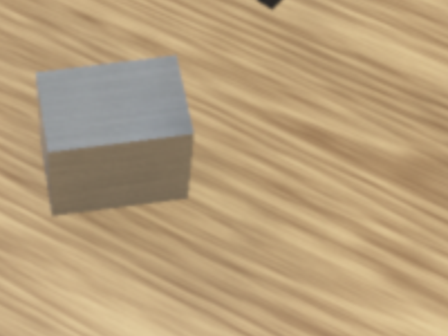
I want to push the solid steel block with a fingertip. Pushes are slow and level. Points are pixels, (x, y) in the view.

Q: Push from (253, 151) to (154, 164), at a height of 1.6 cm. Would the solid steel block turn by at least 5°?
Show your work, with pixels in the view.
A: In the view, it goes mostly left.
The center of mass is at (113, 136).
The push's line passes below the center of mass.
Pushing left, below the center of mass, turns it clockwise.
Answer: Yes
